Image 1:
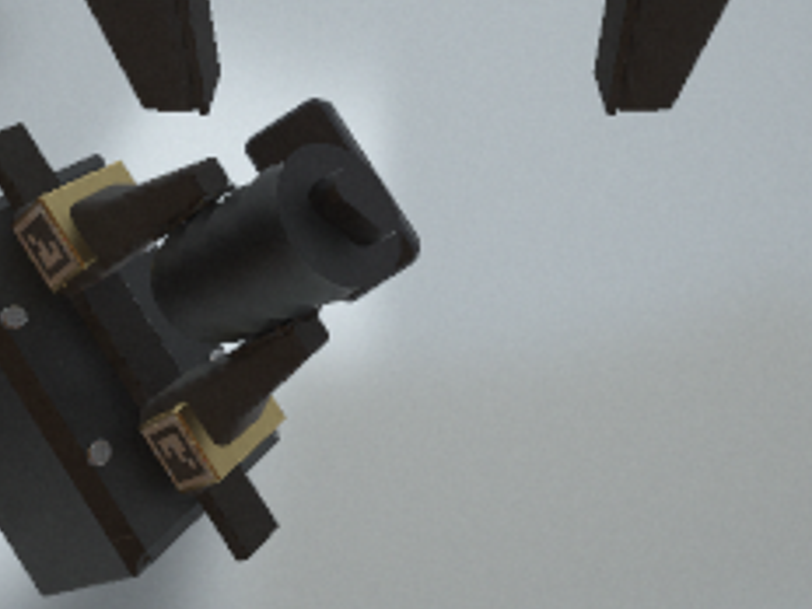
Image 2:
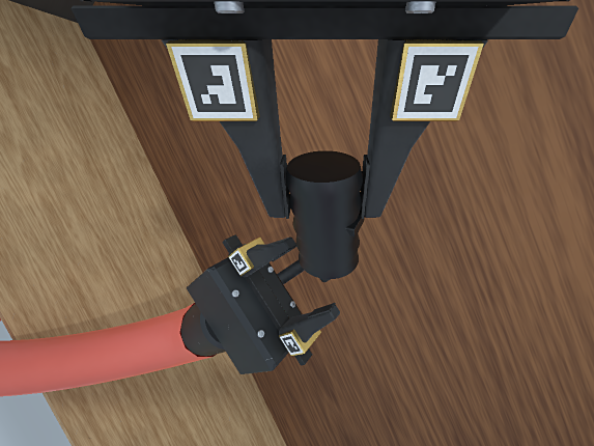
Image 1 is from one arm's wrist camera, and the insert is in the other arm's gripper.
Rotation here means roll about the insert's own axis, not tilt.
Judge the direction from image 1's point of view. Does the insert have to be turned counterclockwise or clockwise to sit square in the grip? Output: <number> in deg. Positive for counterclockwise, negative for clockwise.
-26

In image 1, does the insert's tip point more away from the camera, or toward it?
toward
